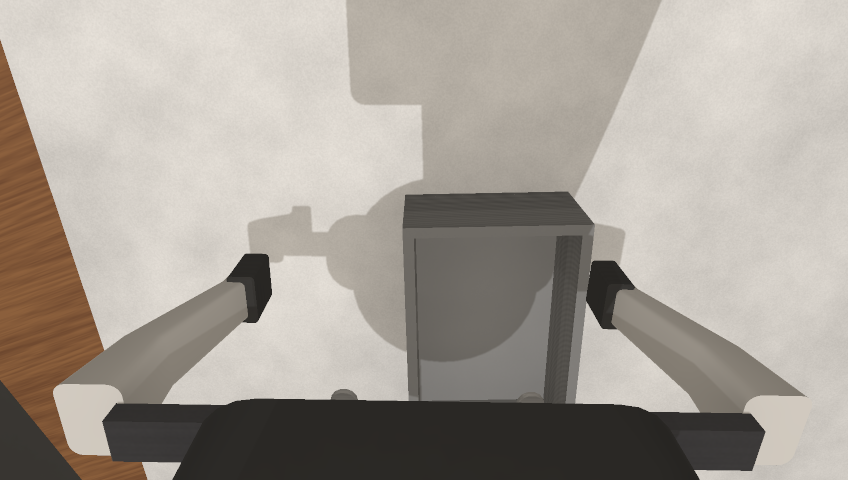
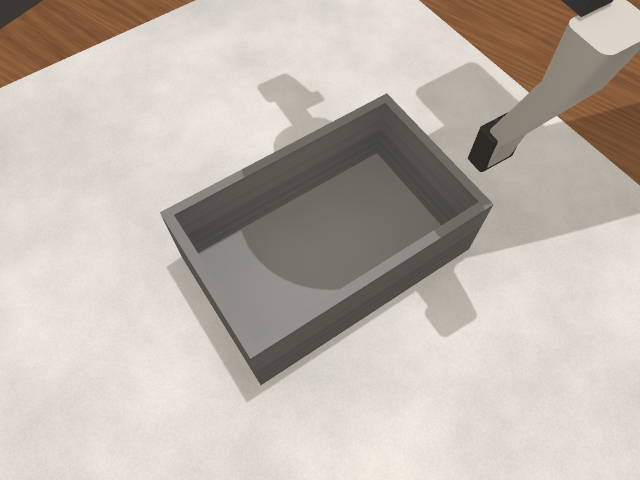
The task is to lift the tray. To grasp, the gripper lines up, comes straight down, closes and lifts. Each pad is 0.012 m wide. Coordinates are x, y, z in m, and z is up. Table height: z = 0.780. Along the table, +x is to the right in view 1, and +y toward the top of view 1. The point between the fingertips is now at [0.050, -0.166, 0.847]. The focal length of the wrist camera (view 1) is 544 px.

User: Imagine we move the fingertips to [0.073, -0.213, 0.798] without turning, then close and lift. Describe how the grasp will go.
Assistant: It's held firmly, and lifts cleanly.

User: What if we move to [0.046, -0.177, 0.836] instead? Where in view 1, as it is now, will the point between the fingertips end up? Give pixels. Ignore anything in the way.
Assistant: [417, 293]

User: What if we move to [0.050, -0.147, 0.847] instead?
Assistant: [430, 220]
